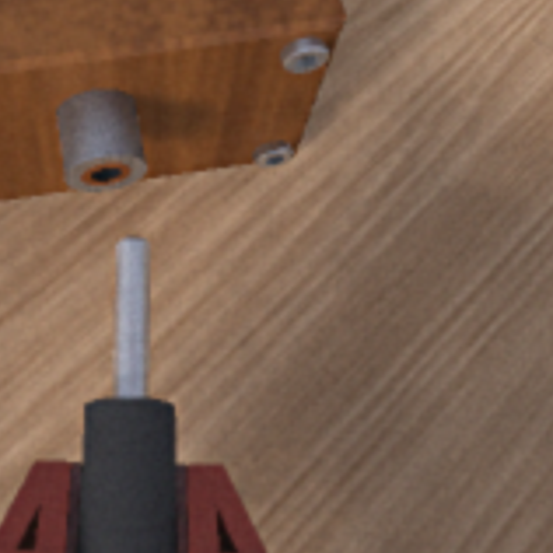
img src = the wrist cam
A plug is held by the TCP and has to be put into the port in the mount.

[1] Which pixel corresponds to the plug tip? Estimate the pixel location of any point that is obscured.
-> [133, 240]
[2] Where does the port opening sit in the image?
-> [106, 174]
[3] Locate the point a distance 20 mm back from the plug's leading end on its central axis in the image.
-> [129, 428]
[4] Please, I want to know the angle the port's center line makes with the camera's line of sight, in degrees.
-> 65.8
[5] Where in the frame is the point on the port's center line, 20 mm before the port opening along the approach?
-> [129, 326]
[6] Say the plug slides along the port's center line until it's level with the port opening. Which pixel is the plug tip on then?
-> [116, 140]
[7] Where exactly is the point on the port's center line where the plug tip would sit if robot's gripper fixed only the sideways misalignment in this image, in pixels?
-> [120, 270]
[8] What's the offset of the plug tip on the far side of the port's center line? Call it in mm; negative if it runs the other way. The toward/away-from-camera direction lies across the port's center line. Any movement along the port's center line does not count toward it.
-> -9.6
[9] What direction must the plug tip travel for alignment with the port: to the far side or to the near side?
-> far side
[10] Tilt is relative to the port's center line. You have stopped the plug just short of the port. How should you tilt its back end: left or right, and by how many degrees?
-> Right, 10.3°
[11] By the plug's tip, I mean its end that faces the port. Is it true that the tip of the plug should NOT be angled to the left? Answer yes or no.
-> no
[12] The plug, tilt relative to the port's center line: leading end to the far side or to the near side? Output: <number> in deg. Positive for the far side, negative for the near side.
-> 2.1
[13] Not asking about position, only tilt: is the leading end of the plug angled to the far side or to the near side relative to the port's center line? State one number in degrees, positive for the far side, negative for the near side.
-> 2.1
